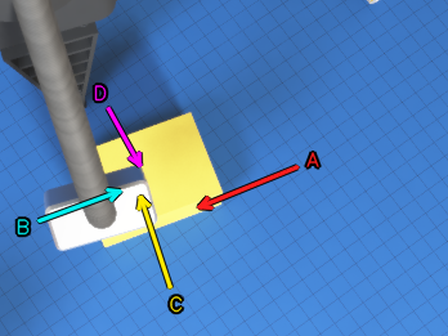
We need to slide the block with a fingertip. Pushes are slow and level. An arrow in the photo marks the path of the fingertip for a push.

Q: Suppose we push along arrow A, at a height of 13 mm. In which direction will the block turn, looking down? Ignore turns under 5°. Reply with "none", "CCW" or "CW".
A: CW
